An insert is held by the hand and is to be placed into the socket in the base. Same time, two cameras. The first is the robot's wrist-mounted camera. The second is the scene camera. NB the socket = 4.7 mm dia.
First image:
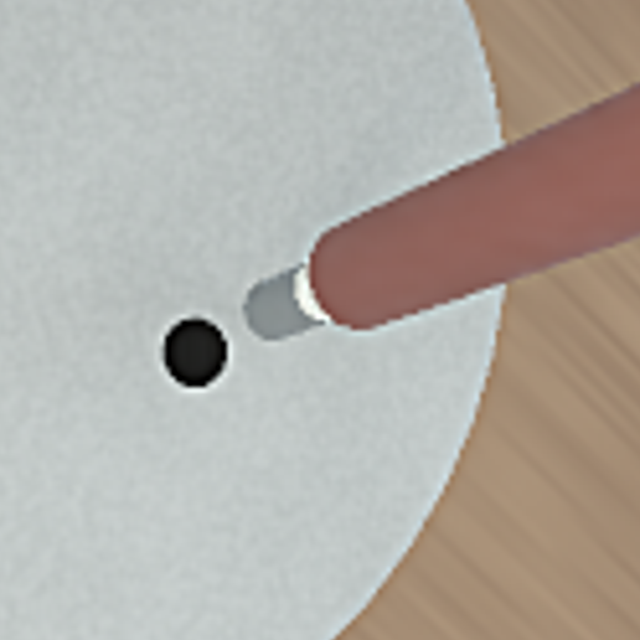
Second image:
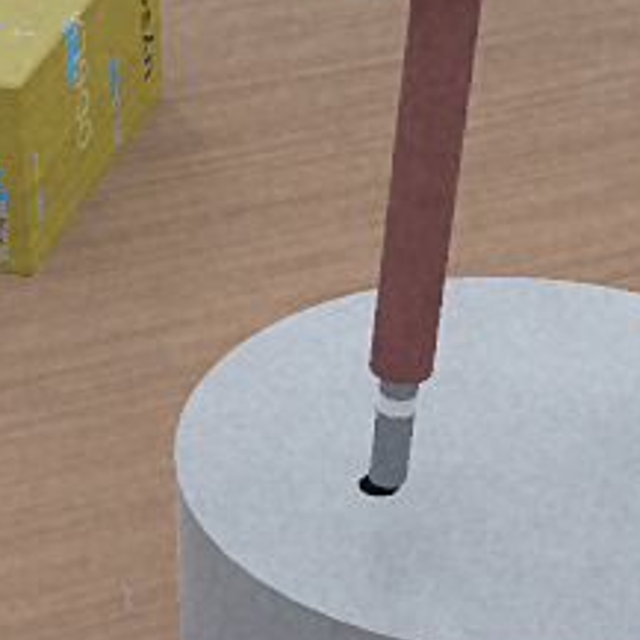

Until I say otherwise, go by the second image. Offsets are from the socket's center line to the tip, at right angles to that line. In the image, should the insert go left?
Yes

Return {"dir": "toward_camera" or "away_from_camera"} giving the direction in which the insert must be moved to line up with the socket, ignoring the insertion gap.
{"dir": "away_from_camera"}

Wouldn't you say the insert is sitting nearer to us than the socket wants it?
Yes

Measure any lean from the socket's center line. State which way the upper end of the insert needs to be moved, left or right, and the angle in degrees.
Left, 4 degrees

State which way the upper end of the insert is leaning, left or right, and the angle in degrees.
Right, 4 degrees

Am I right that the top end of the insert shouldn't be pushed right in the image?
Yes
